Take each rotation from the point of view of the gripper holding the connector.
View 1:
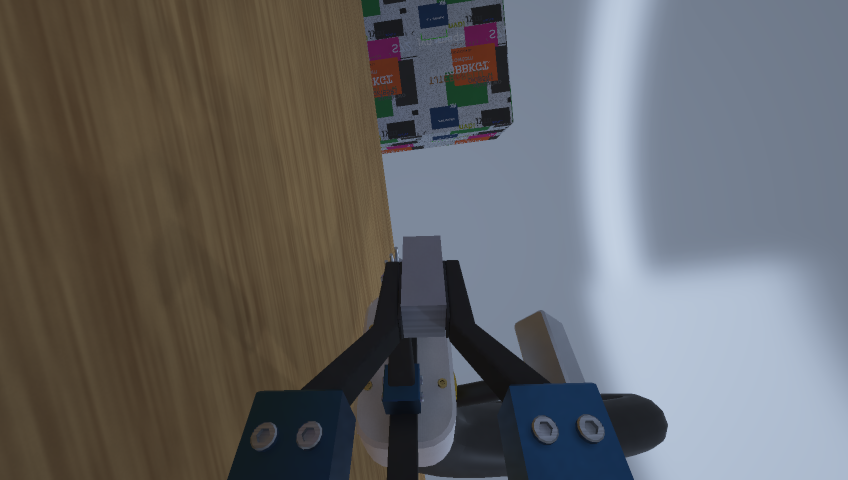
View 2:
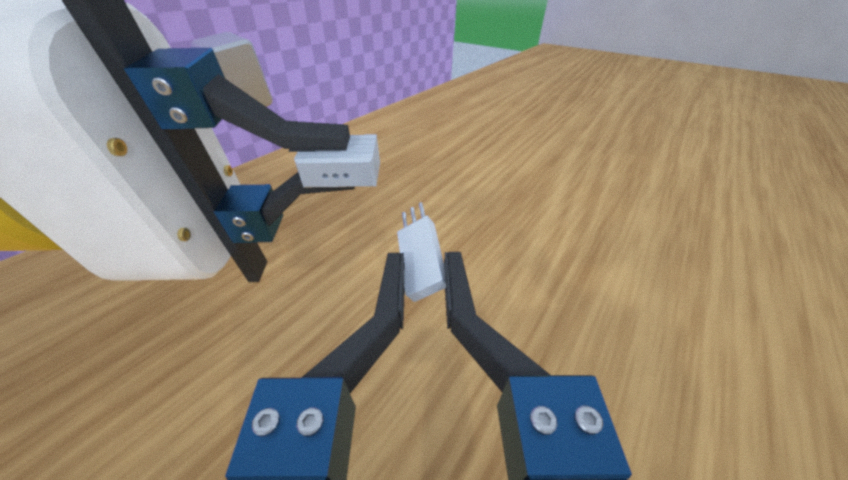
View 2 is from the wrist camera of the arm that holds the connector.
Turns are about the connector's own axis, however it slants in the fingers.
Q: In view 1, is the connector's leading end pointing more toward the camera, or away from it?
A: Toward

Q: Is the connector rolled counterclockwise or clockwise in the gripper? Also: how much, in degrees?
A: Counterclockwise, 29°

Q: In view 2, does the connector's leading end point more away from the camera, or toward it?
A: Away

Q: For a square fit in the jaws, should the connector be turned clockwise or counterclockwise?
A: Clockwise
